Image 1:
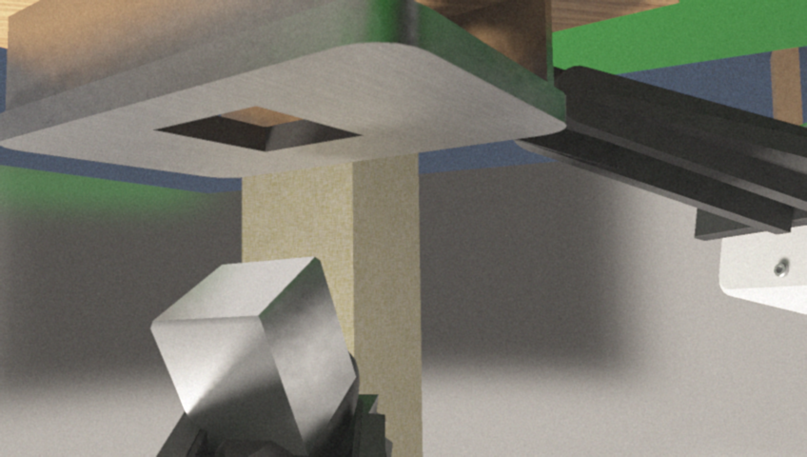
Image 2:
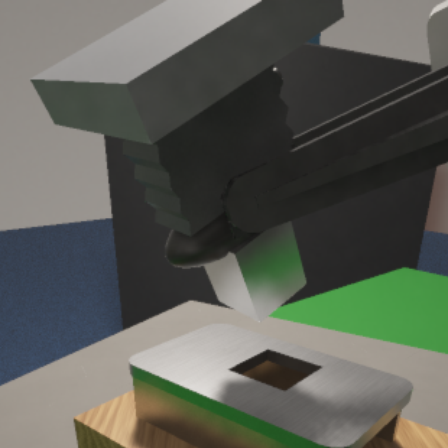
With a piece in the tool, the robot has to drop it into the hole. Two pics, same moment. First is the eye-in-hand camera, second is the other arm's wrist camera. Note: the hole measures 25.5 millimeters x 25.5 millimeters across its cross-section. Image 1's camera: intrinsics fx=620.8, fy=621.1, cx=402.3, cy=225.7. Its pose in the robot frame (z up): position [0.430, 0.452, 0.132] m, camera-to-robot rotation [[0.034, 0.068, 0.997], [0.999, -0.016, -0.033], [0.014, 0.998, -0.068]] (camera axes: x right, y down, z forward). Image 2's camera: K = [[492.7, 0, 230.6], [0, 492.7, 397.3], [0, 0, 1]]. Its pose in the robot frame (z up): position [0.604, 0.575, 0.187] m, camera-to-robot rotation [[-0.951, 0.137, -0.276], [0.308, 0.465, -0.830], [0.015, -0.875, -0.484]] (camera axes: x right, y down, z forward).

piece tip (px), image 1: (237, 287)
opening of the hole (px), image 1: (261, 132)
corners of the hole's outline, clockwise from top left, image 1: (152, 130), (256, 105), (364, 135), (265, 152)
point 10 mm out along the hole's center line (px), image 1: (261, 189)
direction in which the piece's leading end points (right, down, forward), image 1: [-0.23, -0.91, -0.34]
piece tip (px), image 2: (262, 294)
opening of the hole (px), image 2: (275, 368)
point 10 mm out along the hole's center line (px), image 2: (277, 343)
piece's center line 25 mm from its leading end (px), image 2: (241, 232)
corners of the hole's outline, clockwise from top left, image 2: (227, 369), (267, 348), (323, 366), (285, 391)
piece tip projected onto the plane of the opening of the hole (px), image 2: (259, 363)
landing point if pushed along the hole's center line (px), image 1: (238, 138)
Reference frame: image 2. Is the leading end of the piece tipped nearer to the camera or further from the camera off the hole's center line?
further
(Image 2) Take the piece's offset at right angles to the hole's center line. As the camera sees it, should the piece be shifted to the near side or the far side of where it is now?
the near side
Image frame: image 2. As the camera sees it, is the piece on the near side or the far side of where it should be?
the far side
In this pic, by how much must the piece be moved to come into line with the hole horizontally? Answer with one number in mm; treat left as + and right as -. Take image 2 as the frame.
-6.3 mm
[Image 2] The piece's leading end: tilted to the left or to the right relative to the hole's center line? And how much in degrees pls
17.1° right
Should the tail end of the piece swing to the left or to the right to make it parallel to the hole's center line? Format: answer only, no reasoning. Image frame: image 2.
right
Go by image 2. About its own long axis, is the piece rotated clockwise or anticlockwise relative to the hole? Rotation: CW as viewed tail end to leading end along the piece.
clockwise
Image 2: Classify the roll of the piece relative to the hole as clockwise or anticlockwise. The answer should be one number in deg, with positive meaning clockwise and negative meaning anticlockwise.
+13.7
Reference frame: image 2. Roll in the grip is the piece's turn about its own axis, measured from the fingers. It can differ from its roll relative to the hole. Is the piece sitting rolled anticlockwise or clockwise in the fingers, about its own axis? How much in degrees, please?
18.6° anticlockwise
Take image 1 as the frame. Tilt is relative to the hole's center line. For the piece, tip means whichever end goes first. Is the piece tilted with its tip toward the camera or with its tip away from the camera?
It's tilted 20.6° with its tip toward the camera.
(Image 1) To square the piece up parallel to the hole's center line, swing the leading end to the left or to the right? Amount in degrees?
17.7° right
